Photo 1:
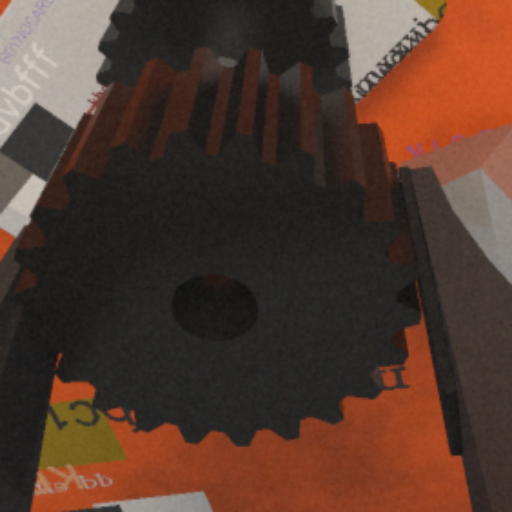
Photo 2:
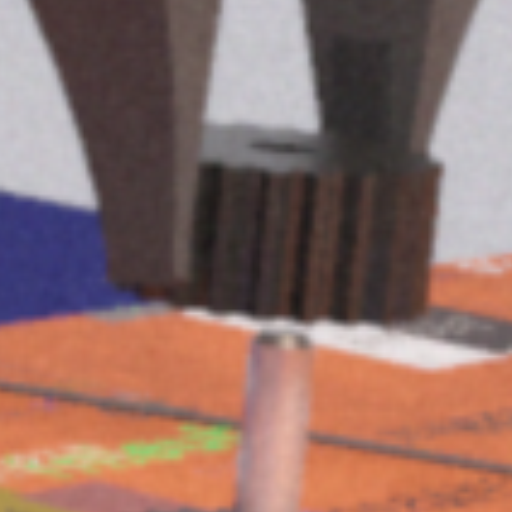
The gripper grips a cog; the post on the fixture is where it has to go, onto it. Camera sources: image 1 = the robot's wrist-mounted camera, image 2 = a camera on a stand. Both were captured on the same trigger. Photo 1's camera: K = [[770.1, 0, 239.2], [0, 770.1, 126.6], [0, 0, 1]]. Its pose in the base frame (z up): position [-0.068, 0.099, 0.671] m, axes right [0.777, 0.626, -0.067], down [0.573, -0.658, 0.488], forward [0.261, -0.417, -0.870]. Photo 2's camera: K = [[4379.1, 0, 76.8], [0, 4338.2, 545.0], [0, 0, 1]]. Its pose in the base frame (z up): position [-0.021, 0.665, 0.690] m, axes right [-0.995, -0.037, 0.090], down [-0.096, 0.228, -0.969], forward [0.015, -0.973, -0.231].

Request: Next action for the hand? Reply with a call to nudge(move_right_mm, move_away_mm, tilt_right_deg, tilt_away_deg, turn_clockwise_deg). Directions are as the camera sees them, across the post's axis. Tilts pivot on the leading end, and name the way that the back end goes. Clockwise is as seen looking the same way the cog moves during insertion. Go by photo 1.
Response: nudge(-4.1, 0.8, 0, 0, 0)
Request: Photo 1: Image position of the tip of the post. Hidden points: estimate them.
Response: [203, 179]
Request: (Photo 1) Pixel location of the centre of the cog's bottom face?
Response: [229, 202]
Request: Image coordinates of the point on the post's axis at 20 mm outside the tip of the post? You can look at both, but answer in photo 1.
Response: [186, 269]
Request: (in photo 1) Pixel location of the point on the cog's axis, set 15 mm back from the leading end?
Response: [219, 272]
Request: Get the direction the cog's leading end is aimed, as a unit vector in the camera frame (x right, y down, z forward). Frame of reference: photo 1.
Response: [0.07, -0.48, 0.87]
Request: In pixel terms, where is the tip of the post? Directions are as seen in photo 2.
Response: [283, 331]
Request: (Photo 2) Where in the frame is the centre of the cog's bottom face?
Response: [266, 294]
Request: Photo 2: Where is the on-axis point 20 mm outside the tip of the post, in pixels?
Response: [298, 195]
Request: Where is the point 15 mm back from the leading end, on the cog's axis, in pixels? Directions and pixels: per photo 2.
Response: [277, 191]
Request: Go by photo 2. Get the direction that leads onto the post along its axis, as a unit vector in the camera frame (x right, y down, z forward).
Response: [-0.09, 0.97, 0.23]
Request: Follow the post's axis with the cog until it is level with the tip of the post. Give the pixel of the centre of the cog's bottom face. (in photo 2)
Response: [262, 332]
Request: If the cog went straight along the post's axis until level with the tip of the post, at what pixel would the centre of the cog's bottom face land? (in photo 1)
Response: [232, 179]
